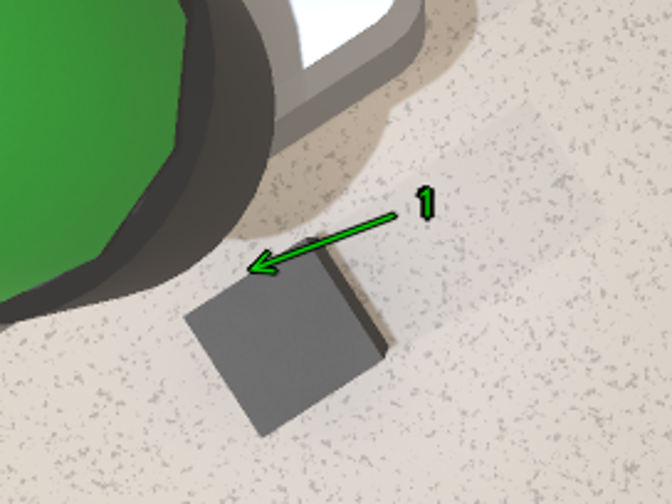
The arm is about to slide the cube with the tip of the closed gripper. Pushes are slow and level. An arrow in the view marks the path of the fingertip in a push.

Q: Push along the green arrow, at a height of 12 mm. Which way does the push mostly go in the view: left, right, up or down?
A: left

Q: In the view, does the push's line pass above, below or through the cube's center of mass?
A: Above it

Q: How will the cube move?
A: It slides, and turns counterclockwise by about 40° (seen from above).
